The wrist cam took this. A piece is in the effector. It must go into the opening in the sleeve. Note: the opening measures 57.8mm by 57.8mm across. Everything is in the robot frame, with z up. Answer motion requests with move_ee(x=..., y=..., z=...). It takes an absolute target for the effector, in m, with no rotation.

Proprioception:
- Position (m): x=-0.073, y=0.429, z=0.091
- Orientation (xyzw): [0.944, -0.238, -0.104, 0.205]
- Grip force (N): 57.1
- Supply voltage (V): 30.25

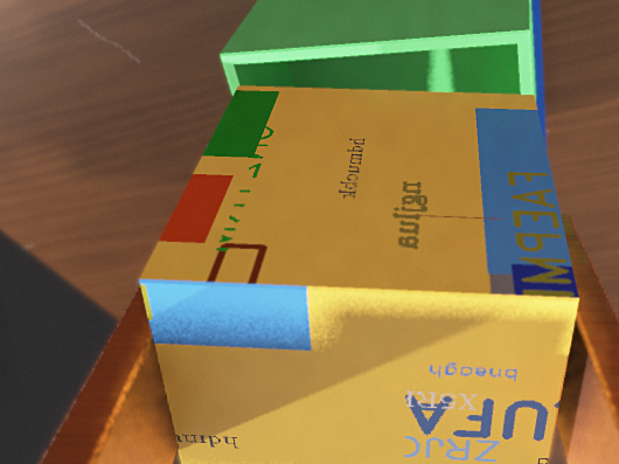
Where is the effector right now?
x=-0.073, y=0.429, z=0.091

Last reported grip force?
57.1 N

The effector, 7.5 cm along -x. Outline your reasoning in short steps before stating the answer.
Now at x=-0.073, y=0.429, z=0.091
Move by x=-0.075, y=0.000, z=0.000
x: -0.073 - 0.075 = -0.148
y: 0.429 + 0.000 = 0.429
z: 0.091 + 0.000 = 0.091
Answer: move_ee(x=-0.148, y=0.429, z=0.091)
